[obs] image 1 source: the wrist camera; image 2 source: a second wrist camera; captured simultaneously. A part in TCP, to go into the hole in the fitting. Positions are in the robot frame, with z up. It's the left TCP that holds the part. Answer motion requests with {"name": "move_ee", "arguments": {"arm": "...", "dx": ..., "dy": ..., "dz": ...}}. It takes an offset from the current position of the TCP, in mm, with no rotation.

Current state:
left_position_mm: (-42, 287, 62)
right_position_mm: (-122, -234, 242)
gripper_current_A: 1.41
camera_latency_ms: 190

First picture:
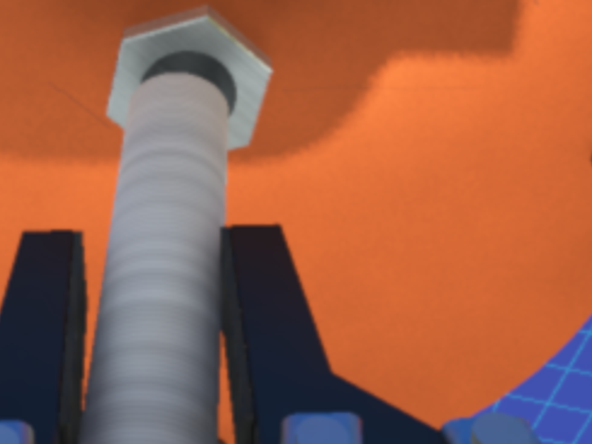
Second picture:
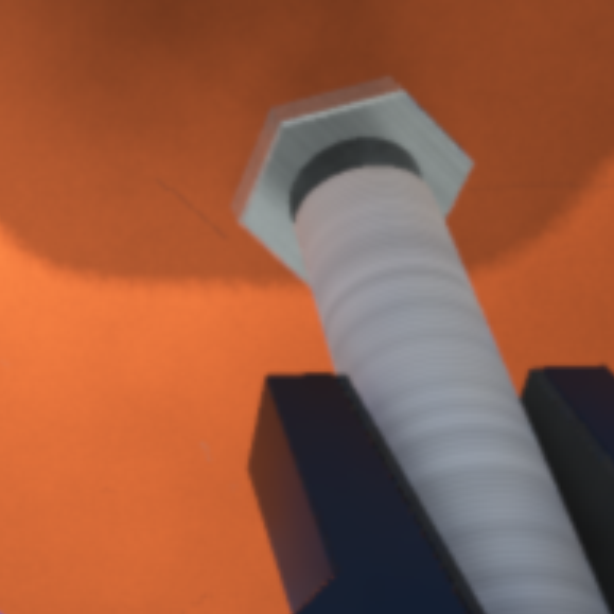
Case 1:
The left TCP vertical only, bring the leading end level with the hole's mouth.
{"name": "move_ee", "arguments": {"arm": "left", "dx": 0, "dy": 0, "dz": -7}}
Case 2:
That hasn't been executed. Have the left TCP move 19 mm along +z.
{"name": "move_ee", "arguments": {"arm": "left", "dx": 0, "dy": 0, "dz": 19}}
